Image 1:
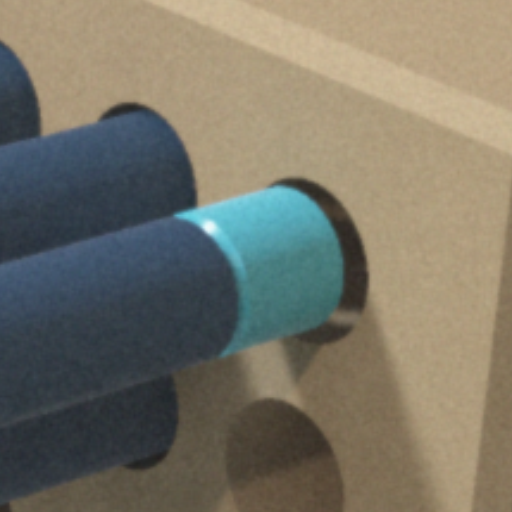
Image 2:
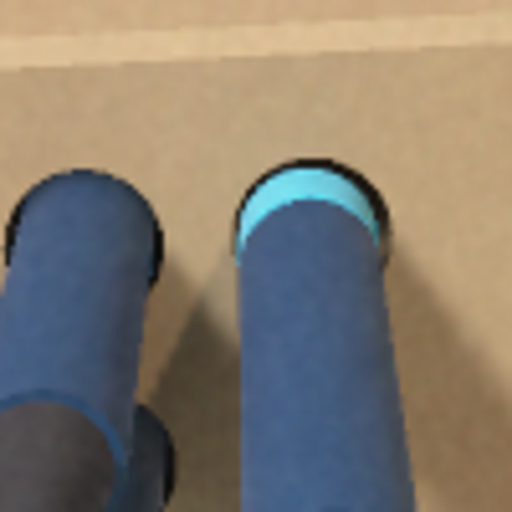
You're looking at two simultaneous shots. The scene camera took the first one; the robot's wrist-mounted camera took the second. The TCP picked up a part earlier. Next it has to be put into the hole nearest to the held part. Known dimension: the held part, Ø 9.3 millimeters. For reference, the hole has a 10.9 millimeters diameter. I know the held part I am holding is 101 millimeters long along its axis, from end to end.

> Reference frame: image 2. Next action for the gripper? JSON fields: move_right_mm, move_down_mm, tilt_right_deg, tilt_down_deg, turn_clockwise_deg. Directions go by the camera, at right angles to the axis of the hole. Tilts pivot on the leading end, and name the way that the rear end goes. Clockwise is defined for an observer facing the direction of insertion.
{"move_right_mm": 0.3, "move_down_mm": 0.3, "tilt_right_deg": 0, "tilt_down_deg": 0, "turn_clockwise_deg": 0}
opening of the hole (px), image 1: [306, 261]
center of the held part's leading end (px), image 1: [301, 255]
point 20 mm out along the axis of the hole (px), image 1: [70, 331]
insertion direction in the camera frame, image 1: [0.80, -0.20, 0.57]
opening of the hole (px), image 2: [312, 236]
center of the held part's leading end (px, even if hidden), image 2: [307, 232]
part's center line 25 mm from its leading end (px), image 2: [314, 323]
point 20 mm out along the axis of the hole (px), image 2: [316, 308]
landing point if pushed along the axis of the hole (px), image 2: [307, 232]
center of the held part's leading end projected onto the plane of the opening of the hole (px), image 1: [303, 254]

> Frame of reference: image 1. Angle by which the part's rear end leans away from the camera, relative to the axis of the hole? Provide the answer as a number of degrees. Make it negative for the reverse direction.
0

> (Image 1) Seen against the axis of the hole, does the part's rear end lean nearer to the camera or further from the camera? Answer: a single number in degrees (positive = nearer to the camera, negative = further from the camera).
0
